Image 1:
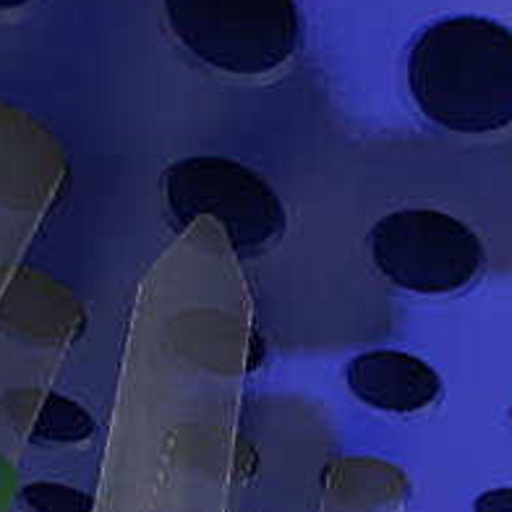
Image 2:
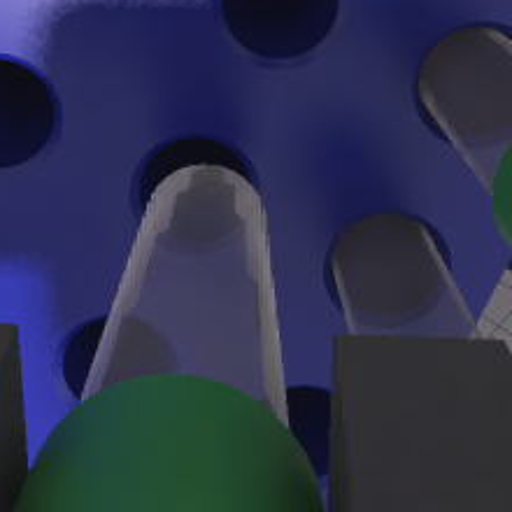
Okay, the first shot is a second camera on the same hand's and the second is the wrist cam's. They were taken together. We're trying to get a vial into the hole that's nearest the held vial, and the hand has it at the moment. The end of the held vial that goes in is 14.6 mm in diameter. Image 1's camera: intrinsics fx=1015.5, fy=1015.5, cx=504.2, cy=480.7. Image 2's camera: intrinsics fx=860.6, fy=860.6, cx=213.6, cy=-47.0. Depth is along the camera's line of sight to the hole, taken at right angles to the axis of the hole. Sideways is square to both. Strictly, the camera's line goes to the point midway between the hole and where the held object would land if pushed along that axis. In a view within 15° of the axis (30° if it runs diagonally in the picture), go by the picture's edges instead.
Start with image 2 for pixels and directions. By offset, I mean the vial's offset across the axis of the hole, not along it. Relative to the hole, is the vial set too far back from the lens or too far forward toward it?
Too far forward toward the lens, 1 mm.
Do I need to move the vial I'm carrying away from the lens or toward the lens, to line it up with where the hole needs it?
I need to move it away from the lens.
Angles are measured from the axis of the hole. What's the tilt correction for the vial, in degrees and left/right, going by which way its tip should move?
2° left
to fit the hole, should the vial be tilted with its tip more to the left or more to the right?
left
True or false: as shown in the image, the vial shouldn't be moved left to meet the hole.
False
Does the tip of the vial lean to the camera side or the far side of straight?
It leans to the far side, by 10°.
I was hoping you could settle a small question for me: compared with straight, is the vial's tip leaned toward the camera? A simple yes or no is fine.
No
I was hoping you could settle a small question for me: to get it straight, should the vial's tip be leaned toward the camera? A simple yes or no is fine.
Yes
